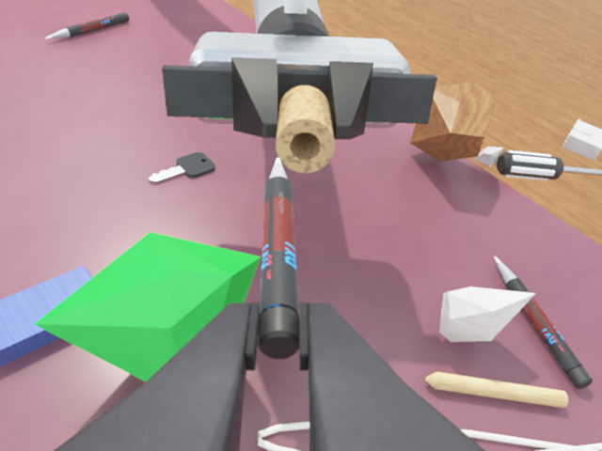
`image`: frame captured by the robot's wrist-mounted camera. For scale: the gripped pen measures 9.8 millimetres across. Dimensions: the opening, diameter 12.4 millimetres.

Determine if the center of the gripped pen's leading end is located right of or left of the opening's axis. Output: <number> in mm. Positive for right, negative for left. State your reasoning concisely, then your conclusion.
Leading end at (278, 158), opening at (305, 146)
Gap along the axis ≈ 11.1 mm
Pushed straight in, it lands at (279, 146)
Its miss has a component of 26.2 px left
Scale that way ≈ 2.46 px/mm
Offset = 26.2 / 2.46 = 10.7 mm
=> -10.7

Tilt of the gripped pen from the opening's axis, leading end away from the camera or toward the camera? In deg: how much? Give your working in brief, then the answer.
If it were straight, the gripped pen would be seen about 26° from end-on
It's seen about 27° from end-on
Its tail end leans 27 - 26 = 1° away from the camera, so its leading end points toward the camera
=> toward, 1 deg
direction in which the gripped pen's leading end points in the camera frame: [-0.04, -0.57, 0.82]
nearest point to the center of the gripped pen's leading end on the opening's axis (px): (305, 158)
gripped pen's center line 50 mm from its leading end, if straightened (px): (272, 231)
